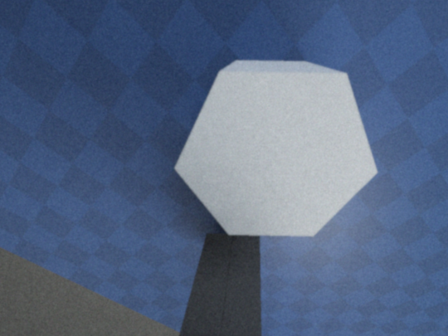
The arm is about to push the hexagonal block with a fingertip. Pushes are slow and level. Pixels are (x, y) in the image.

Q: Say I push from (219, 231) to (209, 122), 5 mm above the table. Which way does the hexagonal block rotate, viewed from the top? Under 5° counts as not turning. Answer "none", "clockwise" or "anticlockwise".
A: clockwise
